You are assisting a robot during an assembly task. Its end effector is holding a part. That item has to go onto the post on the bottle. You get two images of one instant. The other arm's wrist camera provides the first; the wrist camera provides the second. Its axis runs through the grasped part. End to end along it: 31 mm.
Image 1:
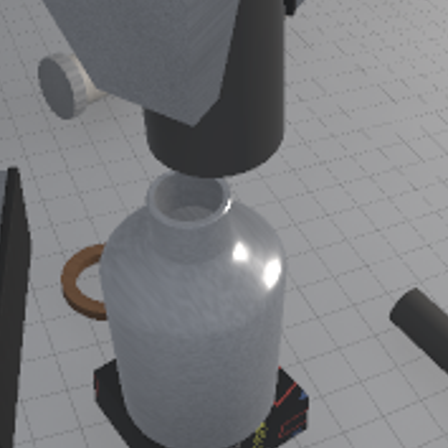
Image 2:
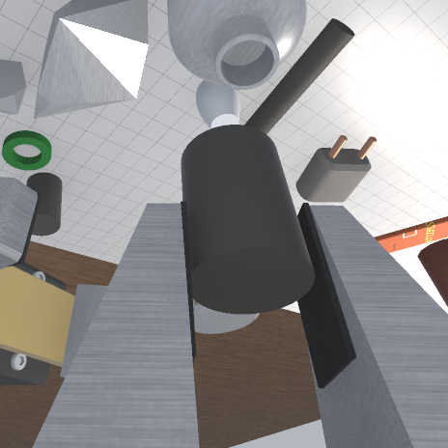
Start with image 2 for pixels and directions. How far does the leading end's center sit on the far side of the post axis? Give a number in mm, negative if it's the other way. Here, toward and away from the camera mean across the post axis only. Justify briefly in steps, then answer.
Image 2: leading end at x=228, y=161, post at x=247, y=64
Image 1: leading end at x=215, y=131, post at x=188, y=195
Let g be the gap along the axis, d the offset away from image 2's camera, and s the offset to the right in image 2
s ≈ -9.1 mm
In image 2 it looks 19.2 mm out along the axis: 0.55 g + 0.83 d + 0.06 s = 19.2
In image 1 it looks 9.5 mm out along the axis: 0.7 g - 0.19 d + 0.69 s = 9.5
Solving: g = 24.6 mm, d = 7.5 mm
Answer: 7.5
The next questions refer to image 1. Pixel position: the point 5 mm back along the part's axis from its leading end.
x=213, y=105
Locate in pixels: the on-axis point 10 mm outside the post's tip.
x=186, y=155
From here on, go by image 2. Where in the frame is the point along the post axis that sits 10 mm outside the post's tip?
x=253, y=87
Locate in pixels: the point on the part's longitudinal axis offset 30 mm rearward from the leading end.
x=249, y=280
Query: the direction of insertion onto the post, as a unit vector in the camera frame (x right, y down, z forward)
[0.01, -0.70, 0.72]
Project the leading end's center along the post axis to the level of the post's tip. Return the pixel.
x=217, y=96
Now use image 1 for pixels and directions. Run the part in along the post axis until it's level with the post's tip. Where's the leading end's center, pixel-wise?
x=218, y=237
